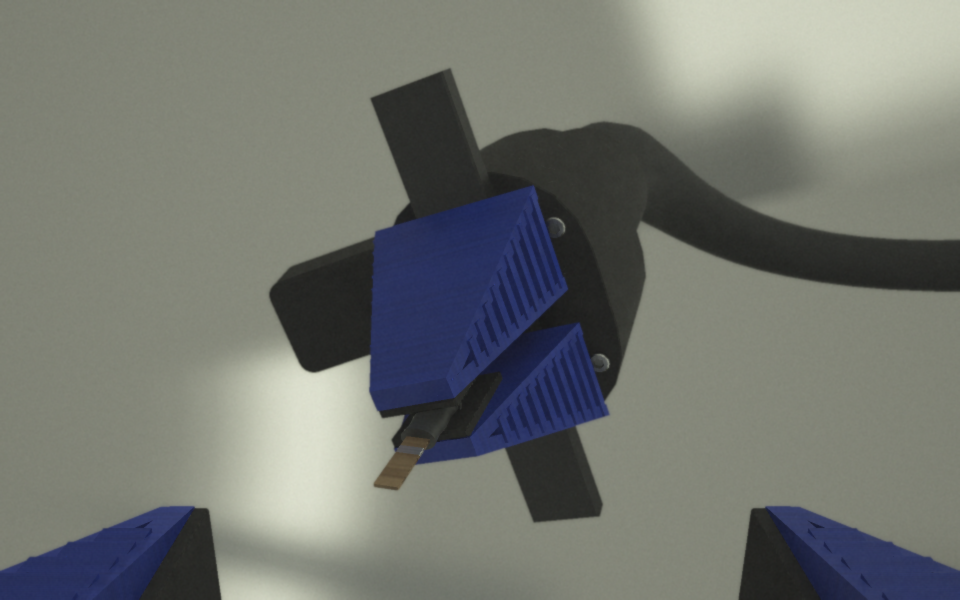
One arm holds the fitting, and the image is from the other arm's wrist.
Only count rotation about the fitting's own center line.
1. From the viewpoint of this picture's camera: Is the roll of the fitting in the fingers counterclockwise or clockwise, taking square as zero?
clockwise

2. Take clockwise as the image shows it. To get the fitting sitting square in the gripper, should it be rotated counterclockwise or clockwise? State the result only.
counterclockwise

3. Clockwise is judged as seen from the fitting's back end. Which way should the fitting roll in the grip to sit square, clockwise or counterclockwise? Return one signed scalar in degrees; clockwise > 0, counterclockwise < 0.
17
